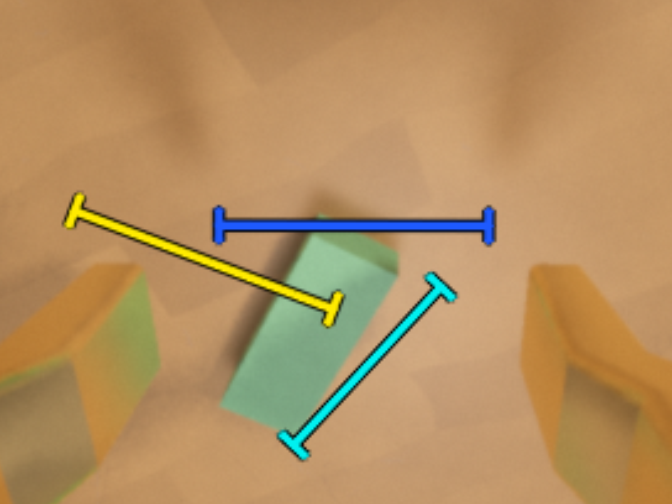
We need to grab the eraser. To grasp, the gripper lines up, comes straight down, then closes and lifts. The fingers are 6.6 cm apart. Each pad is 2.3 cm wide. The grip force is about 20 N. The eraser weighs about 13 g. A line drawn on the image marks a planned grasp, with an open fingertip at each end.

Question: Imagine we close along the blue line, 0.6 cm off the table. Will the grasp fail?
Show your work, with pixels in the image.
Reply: Open fingertips: (218, 225) and (488, 225)
Way in: clear.
The fingers overlap it by 0.7 cm from their tips.
They only catch its edge, so the first finger pushes it aside.
Answer: Yes.
